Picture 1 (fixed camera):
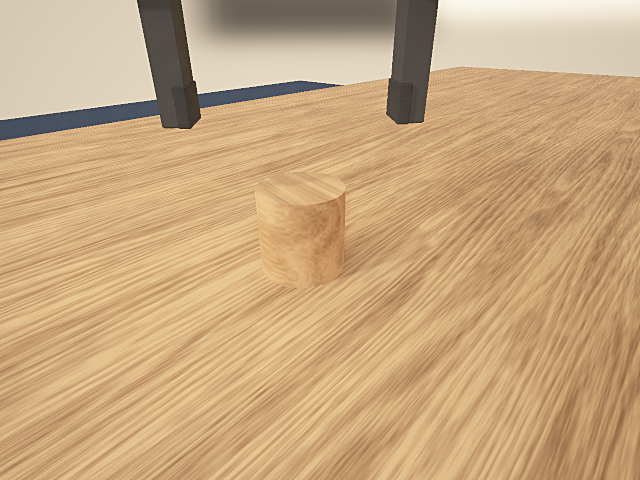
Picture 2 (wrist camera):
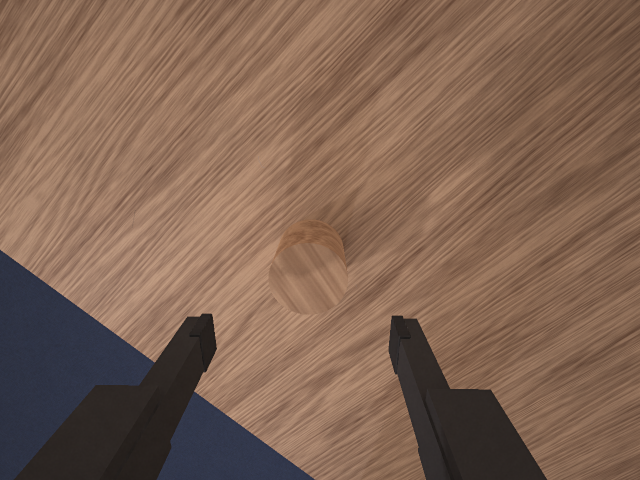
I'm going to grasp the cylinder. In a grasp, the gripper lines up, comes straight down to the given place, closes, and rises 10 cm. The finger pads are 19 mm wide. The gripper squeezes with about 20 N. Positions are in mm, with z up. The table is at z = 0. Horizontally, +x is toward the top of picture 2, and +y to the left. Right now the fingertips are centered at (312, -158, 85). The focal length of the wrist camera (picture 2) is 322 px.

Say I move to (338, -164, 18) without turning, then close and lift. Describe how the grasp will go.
It's held firmly, and lifts cleanly.

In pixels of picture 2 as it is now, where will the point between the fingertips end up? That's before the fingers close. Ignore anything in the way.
(316, 239)

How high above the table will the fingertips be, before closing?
18 mm

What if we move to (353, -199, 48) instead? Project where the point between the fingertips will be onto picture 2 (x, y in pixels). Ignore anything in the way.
(376, 233)

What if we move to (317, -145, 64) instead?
(281, 302)
